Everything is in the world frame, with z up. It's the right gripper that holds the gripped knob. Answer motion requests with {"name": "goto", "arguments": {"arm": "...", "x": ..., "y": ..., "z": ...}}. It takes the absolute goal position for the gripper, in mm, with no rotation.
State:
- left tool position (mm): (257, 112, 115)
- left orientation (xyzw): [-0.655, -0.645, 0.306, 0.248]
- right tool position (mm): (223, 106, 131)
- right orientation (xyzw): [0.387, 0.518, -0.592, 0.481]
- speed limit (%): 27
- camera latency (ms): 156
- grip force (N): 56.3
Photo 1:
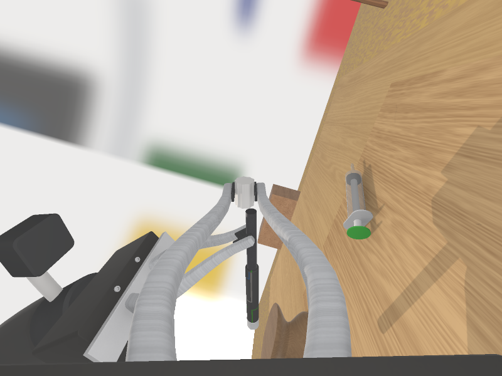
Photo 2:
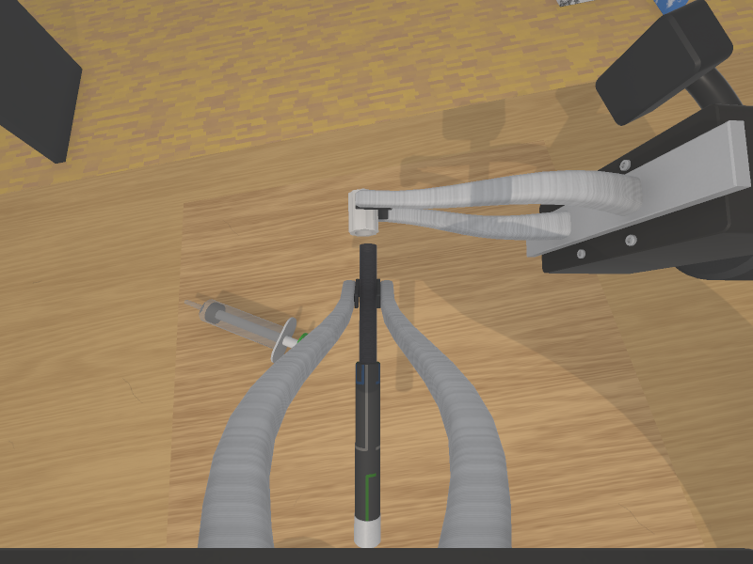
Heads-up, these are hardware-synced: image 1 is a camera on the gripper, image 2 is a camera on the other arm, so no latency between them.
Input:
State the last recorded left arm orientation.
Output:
[-0.655, -0.645, 0.306, 0.248]
